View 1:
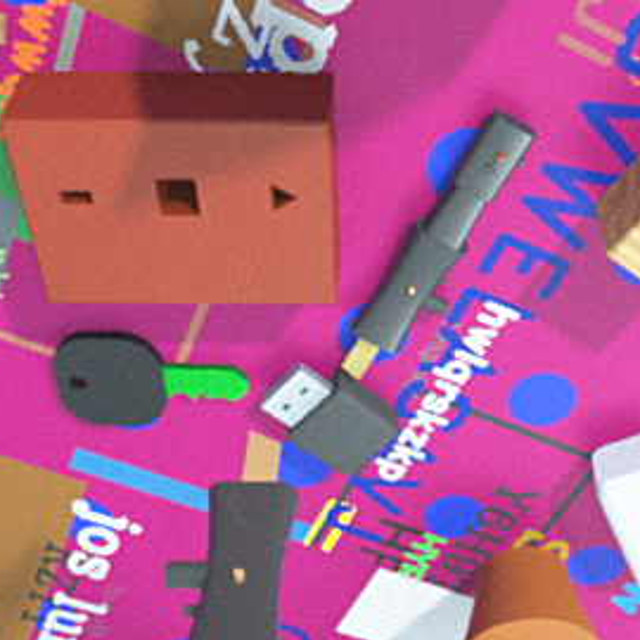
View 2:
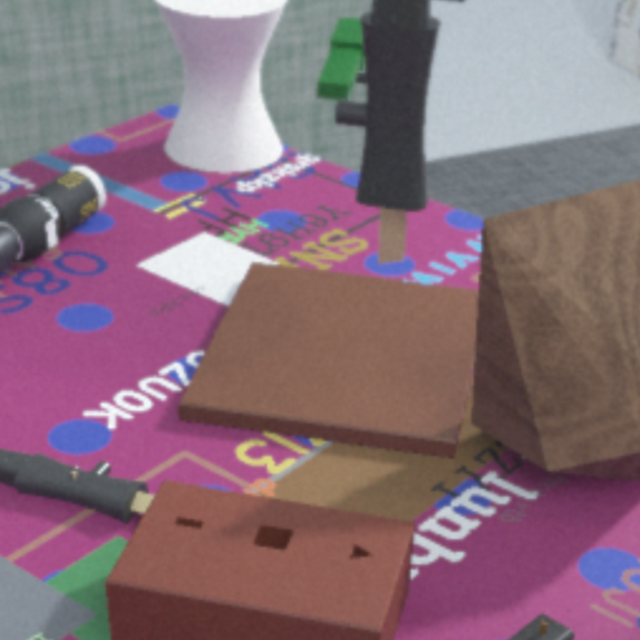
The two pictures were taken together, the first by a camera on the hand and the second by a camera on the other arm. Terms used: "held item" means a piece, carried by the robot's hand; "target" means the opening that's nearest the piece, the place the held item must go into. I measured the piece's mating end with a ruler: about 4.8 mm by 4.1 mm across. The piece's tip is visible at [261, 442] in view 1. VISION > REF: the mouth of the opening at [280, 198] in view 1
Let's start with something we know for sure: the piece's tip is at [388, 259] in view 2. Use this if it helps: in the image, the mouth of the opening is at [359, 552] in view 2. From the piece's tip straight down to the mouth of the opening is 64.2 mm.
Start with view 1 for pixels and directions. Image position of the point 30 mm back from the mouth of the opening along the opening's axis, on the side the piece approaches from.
[266, 296]

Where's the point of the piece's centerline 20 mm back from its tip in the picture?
[246, 551]

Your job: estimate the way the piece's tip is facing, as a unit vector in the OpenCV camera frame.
[0.02, -0.77, 0.64]

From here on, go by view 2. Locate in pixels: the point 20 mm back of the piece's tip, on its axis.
[394, 143]

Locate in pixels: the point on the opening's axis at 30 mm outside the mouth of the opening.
[366, 426]

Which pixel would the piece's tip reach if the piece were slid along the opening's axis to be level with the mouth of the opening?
[368, 556]

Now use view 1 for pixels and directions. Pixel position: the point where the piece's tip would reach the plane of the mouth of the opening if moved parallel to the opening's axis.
[292, 201]
